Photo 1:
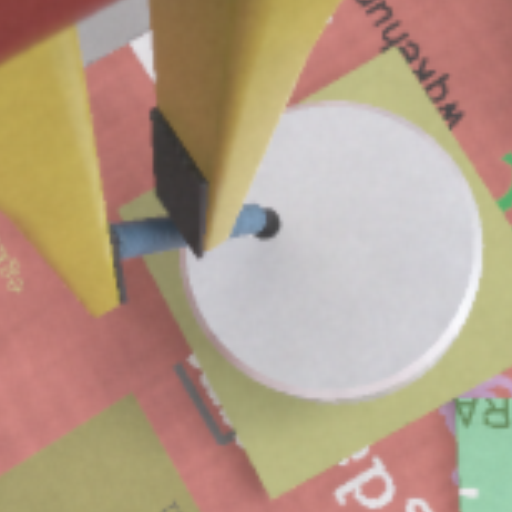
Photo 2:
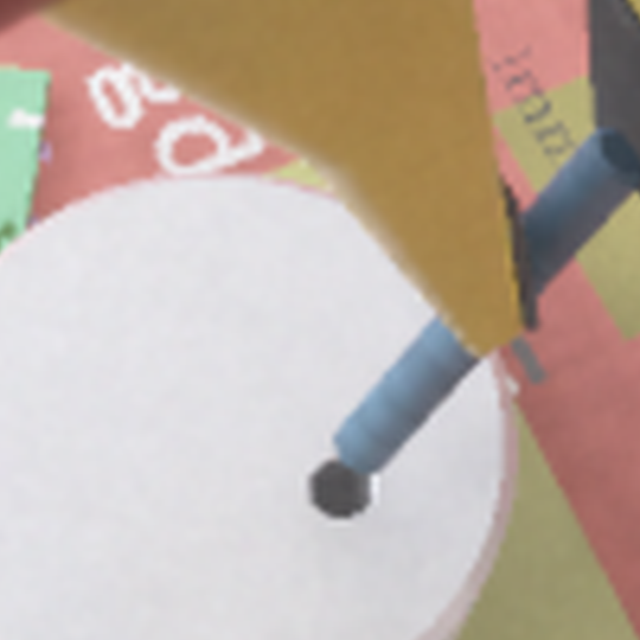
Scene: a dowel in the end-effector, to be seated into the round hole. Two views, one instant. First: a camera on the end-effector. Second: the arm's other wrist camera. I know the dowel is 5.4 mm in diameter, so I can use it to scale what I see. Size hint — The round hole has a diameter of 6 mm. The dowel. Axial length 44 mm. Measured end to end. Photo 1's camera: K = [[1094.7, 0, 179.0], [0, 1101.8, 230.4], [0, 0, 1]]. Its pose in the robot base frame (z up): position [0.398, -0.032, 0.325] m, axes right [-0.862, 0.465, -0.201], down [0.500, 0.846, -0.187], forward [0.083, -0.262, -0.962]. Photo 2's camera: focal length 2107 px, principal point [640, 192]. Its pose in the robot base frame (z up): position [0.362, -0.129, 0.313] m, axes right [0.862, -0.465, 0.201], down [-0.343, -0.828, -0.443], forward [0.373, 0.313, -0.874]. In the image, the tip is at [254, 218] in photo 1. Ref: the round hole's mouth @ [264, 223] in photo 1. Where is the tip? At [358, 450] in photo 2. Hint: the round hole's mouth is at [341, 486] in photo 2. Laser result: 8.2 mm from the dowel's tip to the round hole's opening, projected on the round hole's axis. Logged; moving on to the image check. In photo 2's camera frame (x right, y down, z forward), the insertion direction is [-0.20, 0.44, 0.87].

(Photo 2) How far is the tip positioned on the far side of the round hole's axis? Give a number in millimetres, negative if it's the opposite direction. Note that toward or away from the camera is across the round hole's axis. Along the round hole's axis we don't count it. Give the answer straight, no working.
0.7
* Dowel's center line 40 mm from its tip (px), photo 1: [124, 240]
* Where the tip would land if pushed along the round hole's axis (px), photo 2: [351, 481]
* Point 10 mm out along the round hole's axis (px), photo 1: [257, 212]
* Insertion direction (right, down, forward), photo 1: [0.20, 0.19, 0.96]
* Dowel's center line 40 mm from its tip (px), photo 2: [594, 183]

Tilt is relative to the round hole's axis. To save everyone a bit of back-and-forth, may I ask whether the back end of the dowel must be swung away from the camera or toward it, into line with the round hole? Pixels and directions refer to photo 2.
Toward

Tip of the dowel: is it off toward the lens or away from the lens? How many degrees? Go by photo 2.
Toward the lens, 19°
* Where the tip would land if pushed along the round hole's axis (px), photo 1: [260, 227]

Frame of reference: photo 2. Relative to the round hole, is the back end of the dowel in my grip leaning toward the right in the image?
Yes
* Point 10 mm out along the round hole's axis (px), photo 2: [350, 450]

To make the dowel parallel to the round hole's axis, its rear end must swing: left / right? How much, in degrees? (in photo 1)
Right, 21°

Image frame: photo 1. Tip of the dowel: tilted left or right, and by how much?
Right by 21°

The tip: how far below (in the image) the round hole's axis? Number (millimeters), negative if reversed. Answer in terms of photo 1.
0.6

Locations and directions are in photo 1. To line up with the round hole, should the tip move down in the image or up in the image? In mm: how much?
Up, 0.6 mm
